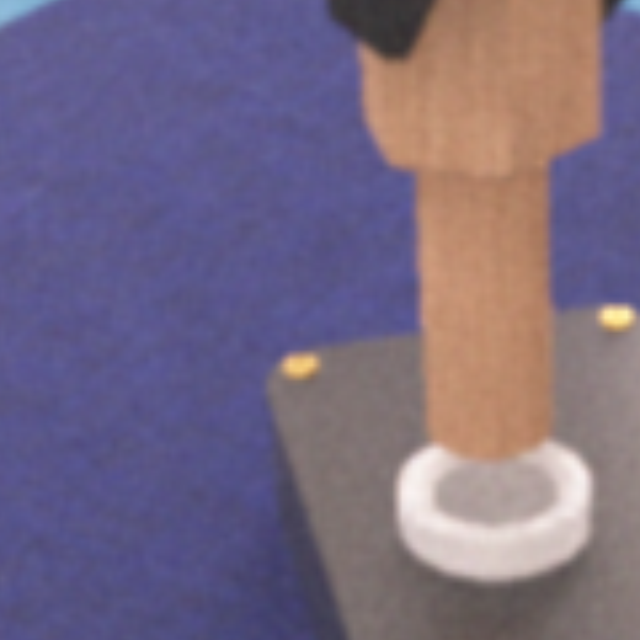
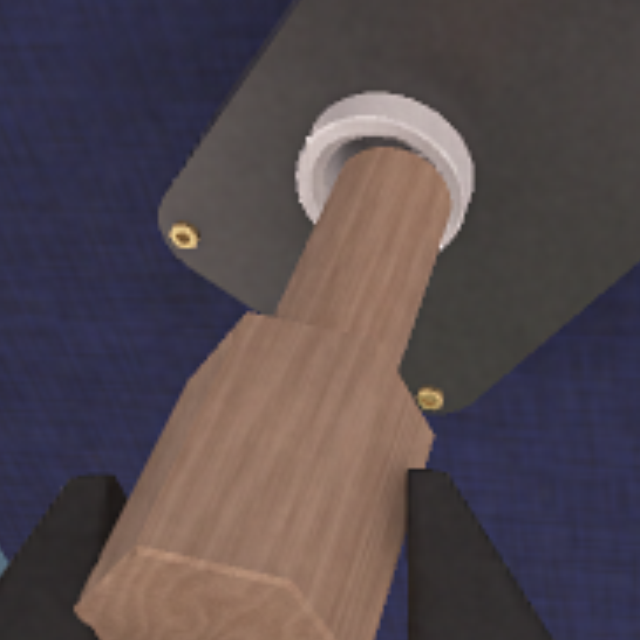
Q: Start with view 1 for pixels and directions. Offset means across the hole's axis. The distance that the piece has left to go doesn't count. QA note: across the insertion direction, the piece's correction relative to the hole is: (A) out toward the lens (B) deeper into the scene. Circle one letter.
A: A
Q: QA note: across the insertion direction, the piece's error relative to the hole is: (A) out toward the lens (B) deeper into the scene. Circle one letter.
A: B
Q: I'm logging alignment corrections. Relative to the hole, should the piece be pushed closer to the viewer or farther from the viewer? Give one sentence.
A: It should be pushed closer to the viewer.
